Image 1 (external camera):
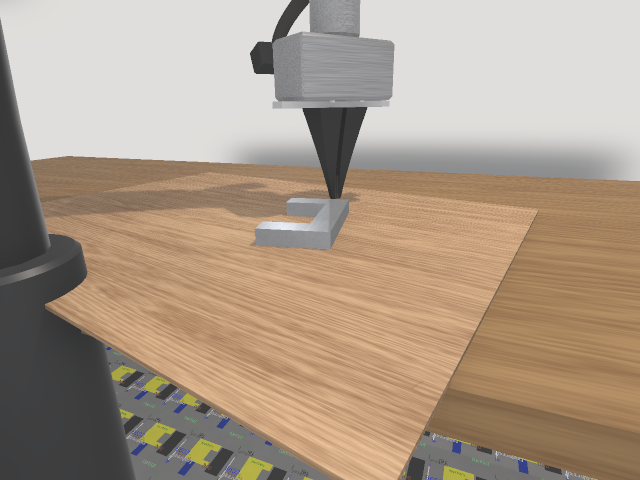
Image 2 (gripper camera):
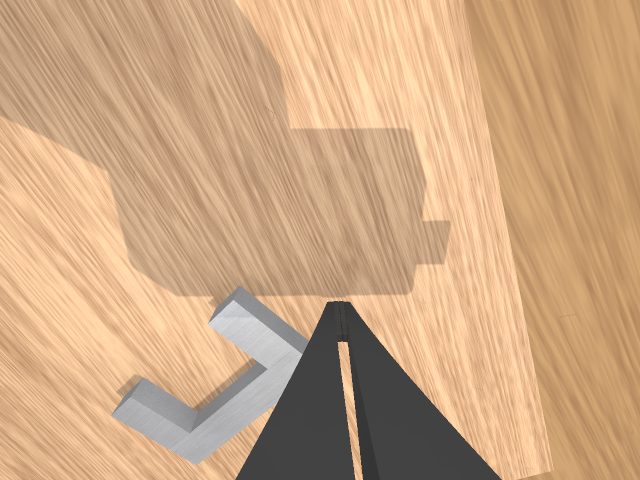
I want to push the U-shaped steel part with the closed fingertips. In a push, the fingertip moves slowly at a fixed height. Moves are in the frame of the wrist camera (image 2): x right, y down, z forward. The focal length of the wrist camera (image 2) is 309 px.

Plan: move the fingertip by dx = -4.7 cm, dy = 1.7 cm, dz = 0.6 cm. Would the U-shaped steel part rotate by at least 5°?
Yes.

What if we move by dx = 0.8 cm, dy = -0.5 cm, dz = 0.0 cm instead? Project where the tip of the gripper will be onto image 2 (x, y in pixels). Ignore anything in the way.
(355, 294)
